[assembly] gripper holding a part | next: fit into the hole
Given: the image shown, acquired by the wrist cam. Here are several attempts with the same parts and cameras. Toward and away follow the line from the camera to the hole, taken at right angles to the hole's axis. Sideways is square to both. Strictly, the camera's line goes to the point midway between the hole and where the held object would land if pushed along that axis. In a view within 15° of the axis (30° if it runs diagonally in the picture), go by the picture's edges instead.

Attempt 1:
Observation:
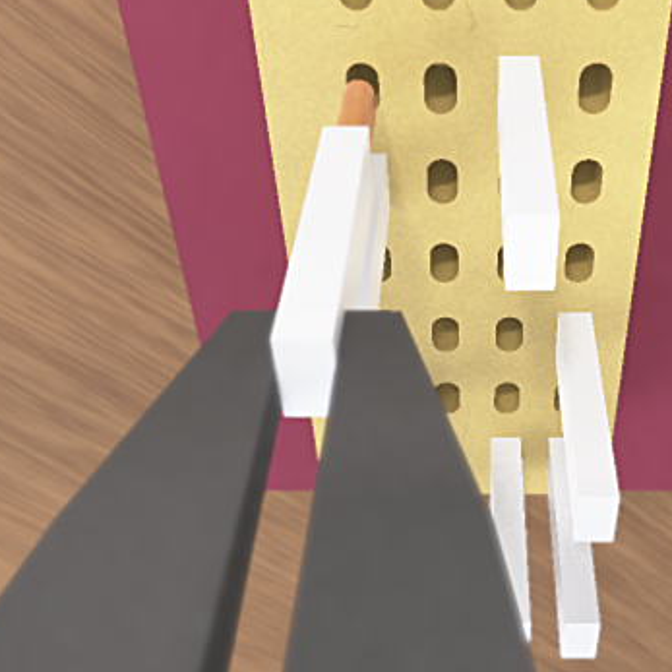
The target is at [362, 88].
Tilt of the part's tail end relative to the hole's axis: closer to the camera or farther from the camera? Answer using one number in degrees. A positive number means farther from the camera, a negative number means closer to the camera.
0.0
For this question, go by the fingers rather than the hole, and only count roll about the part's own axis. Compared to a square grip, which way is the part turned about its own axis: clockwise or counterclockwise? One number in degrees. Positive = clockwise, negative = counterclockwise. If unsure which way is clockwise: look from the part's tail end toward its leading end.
0.0
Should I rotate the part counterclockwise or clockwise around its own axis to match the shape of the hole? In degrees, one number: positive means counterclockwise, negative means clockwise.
0.0
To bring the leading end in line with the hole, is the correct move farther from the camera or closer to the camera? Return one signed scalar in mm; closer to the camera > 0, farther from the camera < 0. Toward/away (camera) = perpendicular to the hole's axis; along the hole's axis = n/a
0.0
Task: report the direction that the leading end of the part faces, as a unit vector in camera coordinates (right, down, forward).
[0.00, -0.64, 0.76]

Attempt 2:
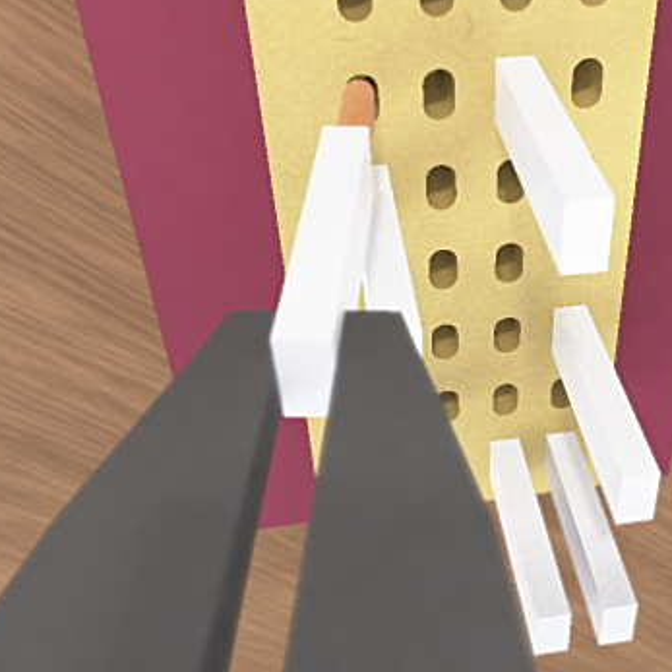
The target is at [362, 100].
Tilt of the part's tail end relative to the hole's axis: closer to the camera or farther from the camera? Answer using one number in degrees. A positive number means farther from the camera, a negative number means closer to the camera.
0.8
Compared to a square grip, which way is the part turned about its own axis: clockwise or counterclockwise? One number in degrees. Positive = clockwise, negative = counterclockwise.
0.0
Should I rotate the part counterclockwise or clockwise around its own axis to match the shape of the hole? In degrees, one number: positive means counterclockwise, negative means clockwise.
0.0
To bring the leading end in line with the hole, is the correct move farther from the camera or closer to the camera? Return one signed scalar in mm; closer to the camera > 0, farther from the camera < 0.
-1.3
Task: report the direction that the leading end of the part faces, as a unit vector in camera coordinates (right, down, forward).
[0.00, -0.64, 0.76]

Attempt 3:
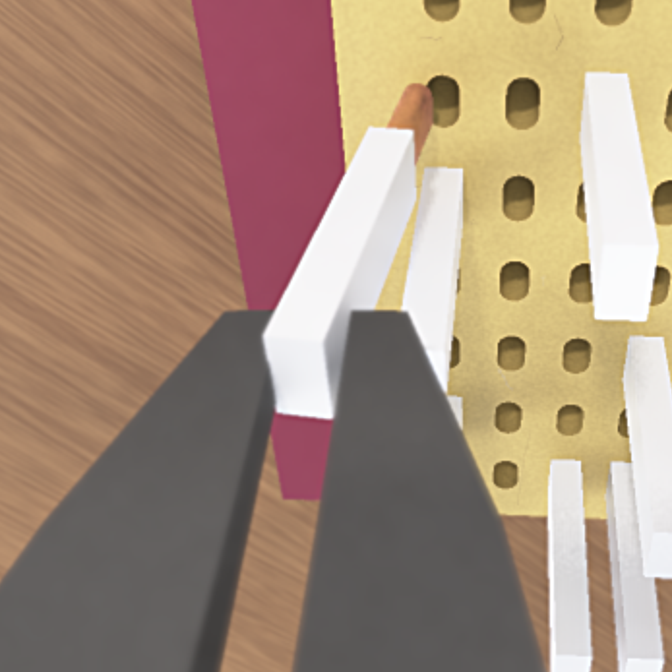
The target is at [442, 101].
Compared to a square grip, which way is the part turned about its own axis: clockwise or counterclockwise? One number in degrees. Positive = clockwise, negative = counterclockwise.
0.0
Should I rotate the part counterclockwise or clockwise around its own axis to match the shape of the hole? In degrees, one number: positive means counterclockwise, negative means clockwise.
-0.4
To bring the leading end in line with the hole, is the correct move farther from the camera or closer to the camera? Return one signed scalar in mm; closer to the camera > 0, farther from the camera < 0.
1.2
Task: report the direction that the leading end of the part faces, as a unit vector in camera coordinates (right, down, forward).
[0.16, -0.63, 0.76]

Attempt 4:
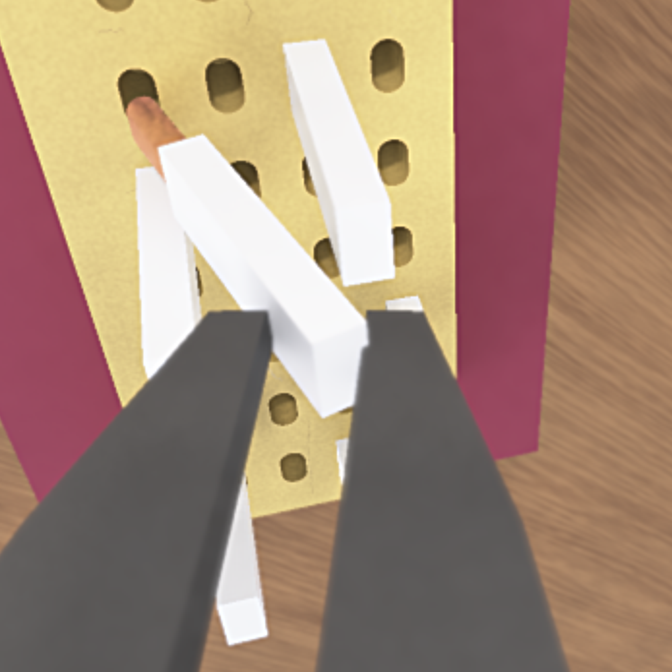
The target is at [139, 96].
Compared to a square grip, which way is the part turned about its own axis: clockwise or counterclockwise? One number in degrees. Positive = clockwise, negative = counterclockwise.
0.6
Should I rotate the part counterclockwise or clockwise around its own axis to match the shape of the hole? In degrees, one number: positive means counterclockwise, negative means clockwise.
0.0
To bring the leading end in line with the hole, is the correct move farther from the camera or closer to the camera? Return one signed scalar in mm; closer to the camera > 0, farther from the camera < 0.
3.0
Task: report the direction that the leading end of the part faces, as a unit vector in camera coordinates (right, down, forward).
[-0.55, -0.56, 0.62]

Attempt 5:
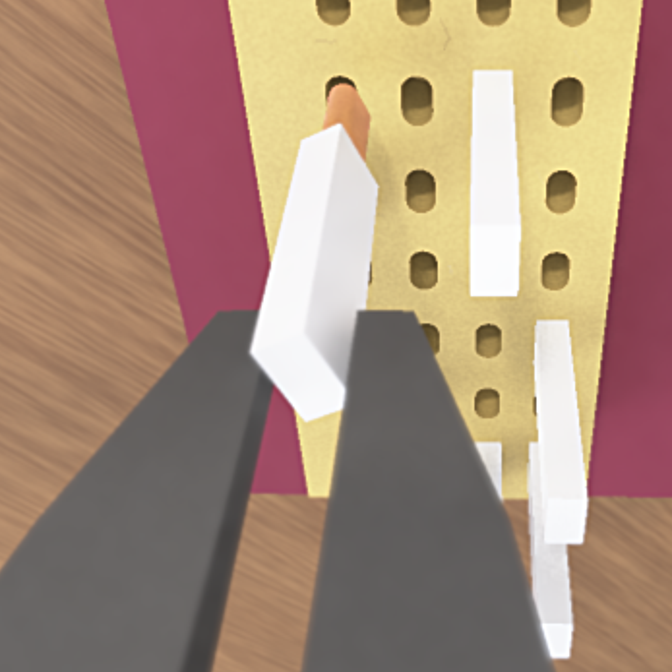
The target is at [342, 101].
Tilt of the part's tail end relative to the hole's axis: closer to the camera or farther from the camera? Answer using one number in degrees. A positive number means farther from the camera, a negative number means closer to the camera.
-0.5
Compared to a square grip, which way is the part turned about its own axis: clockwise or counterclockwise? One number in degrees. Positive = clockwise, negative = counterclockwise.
-24.5
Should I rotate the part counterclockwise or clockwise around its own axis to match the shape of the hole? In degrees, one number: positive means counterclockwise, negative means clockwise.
-24.5
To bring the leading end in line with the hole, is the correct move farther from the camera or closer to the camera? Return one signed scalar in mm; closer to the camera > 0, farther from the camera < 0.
-3.3
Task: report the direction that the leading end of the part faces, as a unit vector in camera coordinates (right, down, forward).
[-0.02, -0.64, 0.77]

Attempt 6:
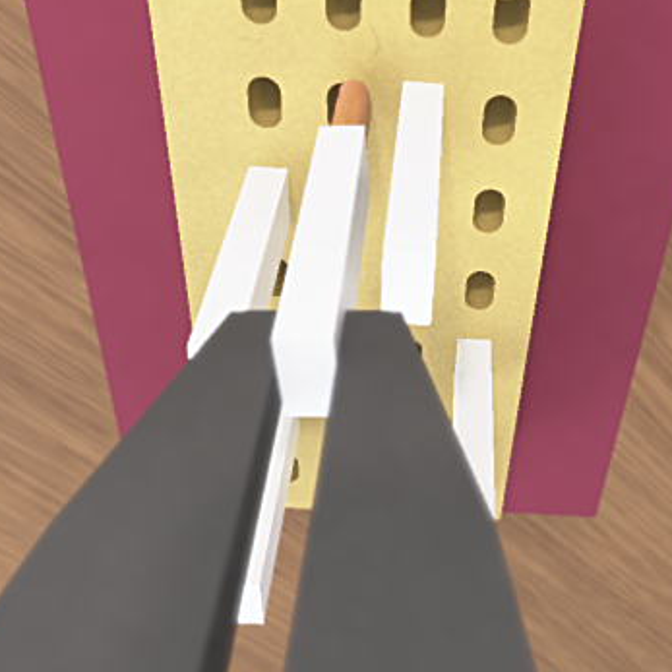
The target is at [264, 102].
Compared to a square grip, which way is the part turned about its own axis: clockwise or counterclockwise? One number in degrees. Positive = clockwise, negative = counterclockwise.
0.0
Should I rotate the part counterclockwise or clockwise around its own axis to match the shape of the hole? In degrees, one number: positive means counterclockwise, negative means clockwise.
-4.8
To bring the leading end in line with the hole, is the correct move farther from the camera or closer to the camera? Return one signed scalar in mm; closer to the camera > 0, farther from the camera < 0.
-5.0
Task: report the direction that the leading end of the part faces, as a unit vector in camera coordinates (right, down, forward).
[-0.01, -0.65, 0.76]

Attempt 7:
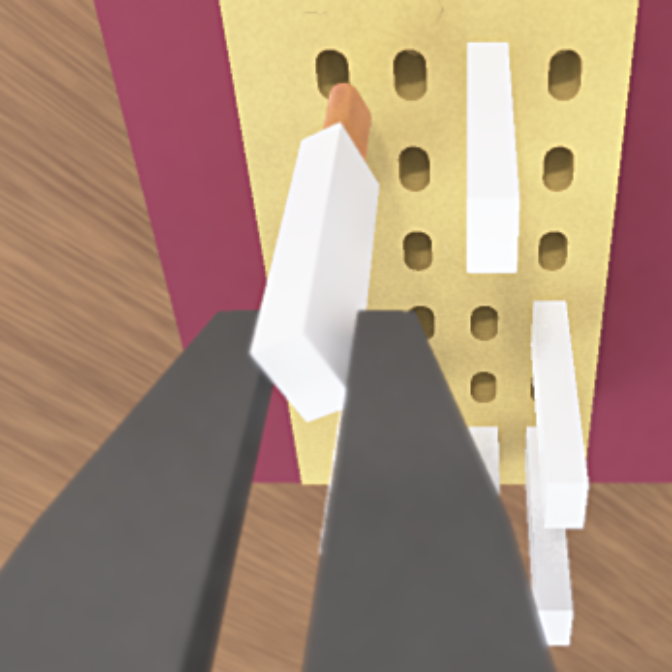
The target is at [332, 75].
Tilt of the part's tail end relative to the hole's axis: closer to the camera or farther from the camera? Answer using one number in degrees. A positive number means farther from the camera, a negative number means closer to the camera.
-0.7
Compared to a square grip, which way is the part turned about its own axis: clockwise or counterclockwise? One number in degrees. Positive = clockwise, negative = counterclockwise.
-25.4
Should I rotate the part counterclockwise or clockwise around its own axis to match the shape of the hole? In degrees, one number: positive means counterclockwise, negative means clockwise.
-25.4
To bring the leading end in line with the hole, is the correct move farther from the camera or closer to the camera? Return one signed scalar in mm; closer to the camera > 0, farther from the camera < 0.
0.8
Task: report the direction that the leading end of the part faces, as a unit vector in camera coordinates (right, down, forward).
[-0.02, -0.64, 0.77]

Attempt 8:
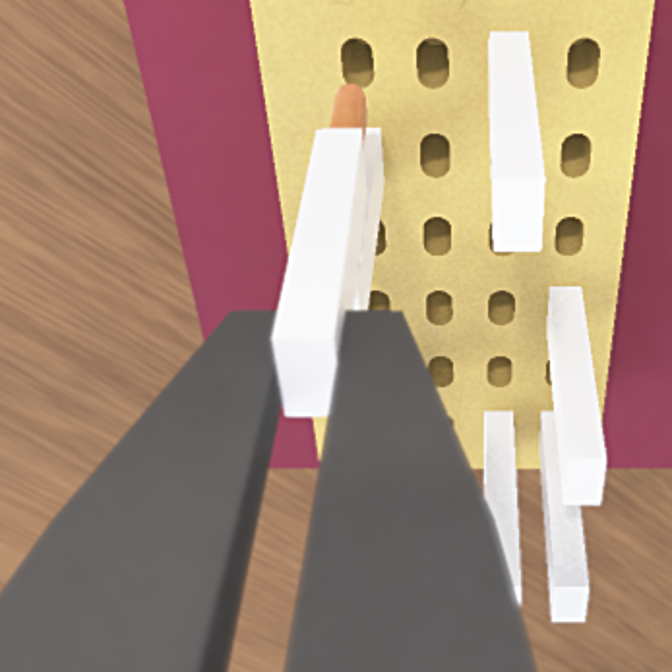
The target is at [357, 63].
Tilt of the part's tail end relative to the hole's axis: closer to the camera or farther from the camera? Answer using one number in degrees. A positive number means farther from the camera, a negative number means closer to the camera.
-1.0
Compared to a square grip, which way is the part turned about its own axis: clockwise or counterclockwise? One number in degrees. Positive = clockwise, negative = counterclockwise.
0.0
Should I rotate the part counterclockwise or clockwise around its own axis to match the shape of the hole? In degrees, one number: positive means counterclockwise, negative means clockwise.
0.0
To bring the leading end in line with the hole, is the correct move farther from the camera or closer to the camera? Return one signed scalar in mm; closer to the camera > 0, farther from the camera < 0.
1.6
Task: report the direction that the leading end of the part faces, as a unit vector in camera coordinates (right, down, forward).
[-0.02, -0.64, 0.77]
